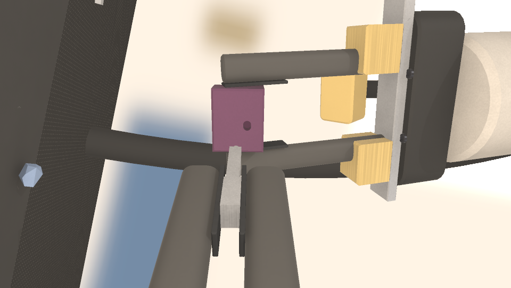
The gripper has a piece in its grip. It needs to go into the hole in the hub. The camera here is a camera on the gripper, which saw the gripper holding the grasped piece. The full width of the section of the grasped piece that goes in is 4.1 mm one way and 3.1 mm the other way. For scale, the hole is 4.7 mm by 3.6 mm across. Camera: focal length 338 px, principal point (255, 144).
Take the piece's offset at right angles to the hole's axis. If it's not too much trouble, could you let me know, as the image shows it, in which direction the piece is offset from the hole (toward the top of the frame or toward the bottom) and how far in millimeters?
Toward the bottom of the frame, 4.3 mm
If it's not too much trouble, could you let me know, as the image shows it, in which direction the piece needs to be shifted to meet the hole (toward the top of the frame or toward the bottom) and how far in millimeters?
Toward the top of the frame, 4.3 mm
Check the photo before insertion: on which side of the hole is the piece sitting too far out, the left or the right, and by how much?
The left, 4.1 mm
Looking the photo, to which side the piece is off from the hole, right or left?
Left
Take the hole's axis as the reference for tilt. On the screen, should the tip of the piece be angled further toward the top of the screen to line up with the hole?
No
